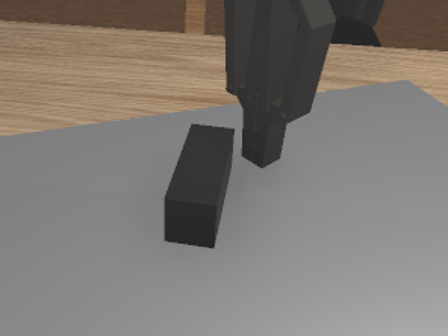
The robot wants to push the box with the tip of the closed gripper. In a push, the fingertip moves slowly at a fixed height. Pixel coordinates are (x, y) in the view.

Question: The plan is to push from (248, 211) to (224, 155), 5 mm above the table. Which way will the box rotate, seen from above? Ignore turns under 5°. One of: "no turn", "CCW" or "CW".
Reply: CCW
